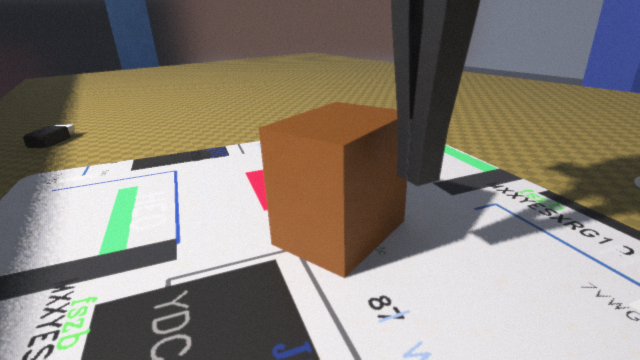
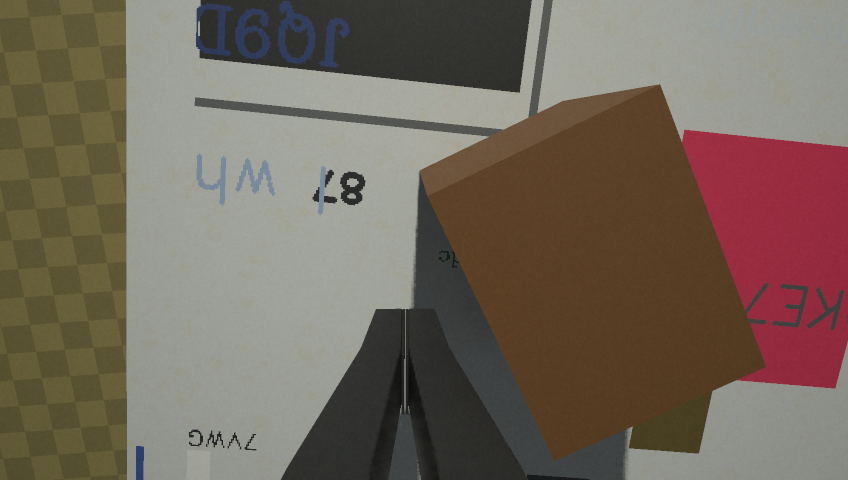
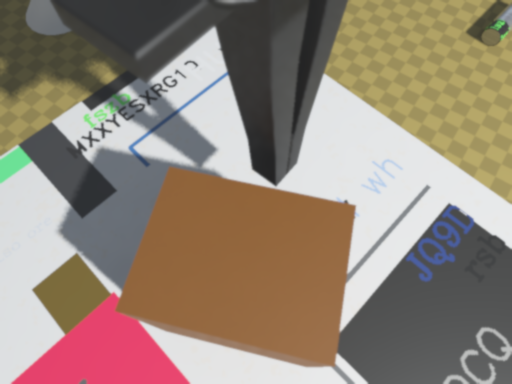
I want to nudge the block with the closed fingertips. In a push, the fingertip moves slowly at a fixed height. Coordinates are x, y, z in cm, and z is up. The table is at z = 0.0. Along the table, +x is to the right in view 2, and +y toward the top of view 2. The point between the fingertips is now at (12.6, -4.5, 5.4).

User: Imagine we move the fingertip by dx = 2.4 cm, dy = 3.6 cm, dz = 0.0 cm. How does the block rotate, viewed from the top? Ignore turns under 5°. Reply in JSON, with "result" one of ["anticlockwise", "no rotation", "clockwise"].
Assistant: {"result": "clockwise"}
